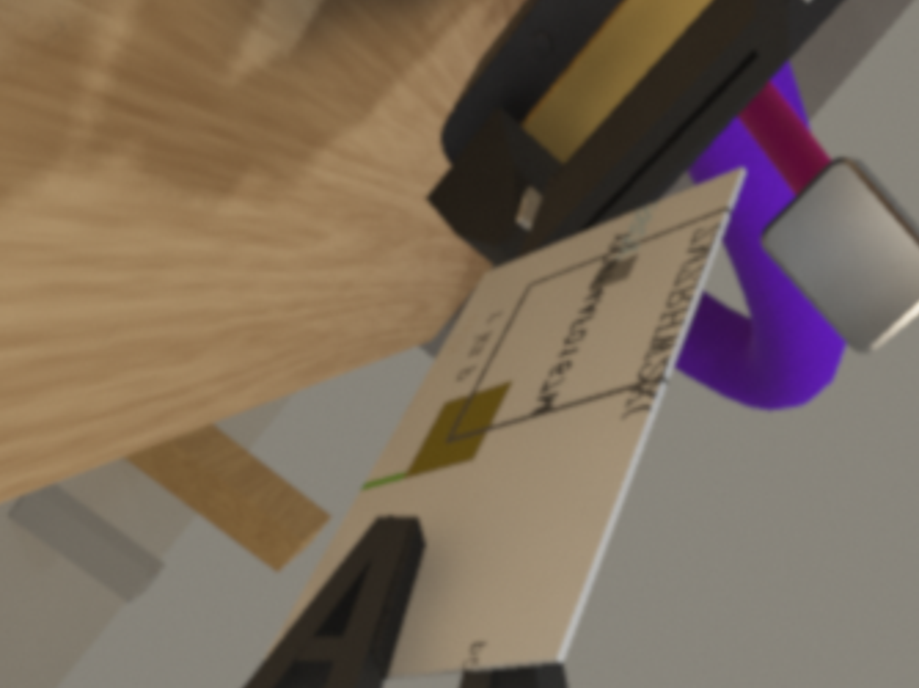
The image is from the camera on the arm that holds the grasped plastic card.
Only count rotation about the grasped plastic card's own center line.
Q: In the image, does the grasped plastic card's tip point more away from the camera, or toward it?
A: Away

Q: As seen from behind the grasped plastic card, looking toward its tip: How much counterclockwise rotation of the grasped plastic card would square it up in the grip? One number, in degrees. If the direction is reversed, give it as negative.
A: -32

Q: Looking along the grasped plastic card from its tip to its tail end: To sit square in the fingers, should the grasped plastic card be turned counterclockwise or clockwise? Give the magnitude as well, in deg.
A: Counterclockwise, 32°

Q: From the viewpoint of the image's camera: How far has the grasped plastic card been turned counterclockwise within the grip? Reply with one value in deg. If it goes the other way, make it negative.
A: 32

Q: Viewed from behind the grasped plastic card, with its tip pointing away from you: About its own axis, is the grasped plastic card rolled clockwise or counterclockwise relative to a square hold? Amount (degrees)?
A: Counterclockwise, 32°
